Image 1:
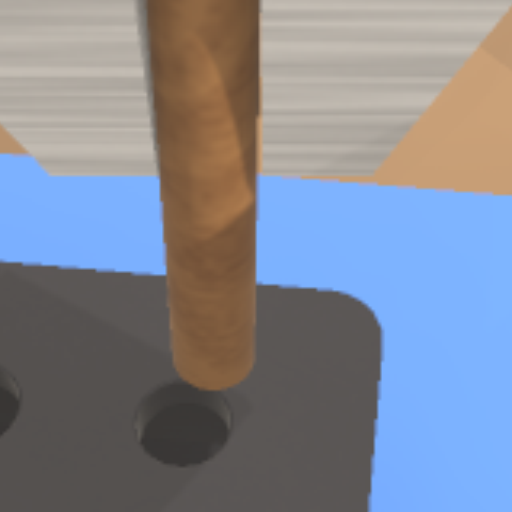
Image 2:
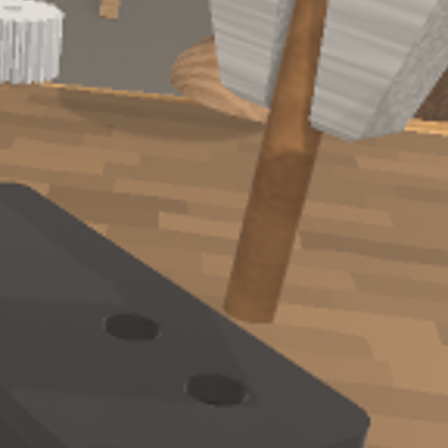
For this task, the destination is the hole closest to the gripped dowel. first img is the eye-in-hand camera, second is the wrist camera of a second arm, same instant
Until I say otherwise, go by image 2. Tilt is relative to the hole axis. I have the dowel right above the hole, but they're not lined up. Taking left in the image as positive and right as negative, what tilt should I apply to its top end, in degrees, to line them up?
3°

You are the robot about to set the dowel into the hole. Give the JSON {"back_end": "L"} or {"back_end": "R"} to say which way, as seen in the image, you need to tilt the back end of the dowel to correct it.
{"back_end": "L"}

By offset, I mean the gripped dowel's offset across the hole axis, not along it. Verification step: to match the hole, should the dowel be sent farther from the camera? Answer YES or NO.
YES

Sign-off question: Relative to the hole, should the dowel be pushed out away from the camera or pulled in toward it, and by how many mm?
Out away from the camera, 2.1 mm

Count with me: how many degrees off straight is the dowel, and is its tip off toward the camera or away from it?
2 degrees, toward the camera.

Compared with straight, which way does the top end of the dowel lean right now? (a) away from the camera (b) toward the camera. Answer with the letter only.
a

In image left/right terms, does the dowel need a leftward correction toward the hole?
Yes

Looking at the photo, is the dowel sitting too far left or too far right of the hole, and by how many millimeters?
Too far right, 2.3 mm

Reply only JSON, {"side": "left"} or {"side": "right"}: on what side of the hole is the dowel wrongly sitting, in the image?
{"side": "right"}
